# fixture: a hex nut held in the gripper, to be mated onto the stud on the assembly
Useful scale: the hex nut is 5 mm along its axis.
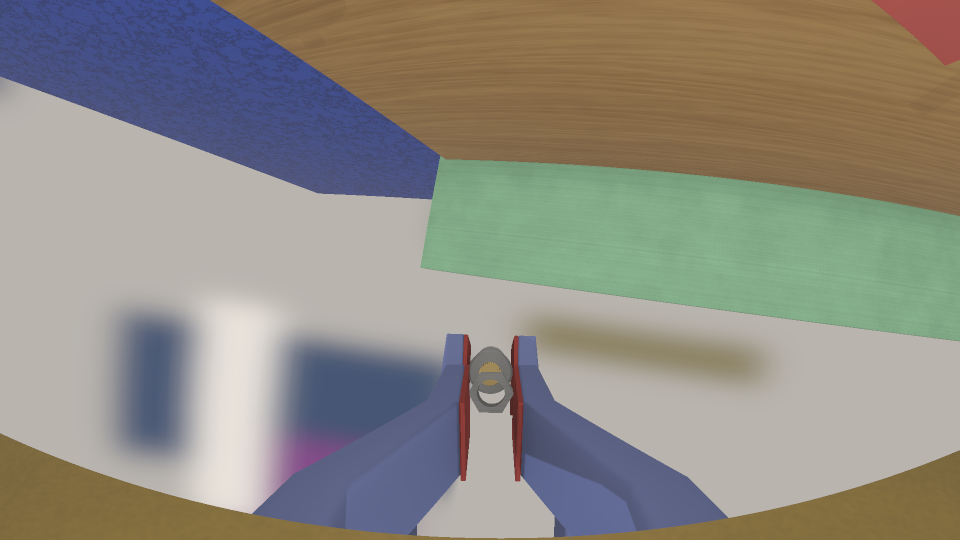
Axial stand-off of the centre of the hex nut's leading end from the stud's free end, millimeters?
Can't tell exactly when looking along the axis: probably 0 to 7 mm. A look from the side would help.

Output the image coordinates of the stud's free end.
[490, 374]

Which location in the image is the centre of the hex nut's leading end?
[492, 390]

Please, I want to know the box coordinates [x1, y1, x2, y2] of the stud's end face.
[479, 363, 501, 385]

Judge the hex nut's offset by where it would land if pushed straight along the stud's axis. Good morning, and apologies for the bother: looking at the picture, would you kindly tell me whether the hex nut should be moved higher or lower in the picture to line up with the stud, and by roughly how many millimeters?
Higher, by 4 mm

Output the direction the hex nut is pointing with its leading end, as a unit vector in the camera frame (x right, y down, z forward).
[0.07, 0.13, 0.99]

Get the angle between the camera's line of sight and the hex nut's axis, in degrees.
8°

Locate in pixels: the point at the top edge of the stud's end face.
[490, 363]

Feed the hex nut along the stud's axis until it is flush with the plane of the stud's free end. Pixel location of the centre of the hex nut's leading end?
[492, 389]
